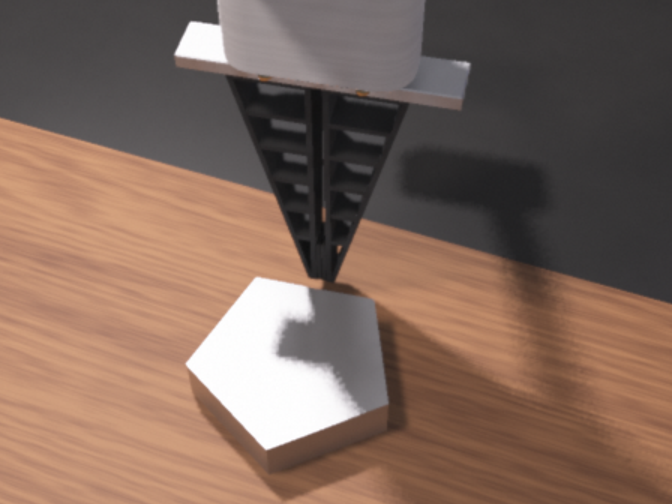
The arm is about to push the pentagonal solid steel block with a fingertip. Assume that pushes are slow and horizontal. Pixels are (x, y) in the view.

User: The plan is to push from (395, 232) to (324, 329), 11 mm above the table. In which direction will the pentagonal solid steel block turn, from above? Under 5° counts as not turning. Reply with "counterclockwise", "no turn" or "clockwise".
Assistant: no turn

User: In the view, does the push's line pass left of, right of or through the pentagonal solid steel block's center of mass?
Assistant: Through it

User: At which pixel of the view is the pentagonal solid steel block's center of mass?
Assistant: (295, 370)

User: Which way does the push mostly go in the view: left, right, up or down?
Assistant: down
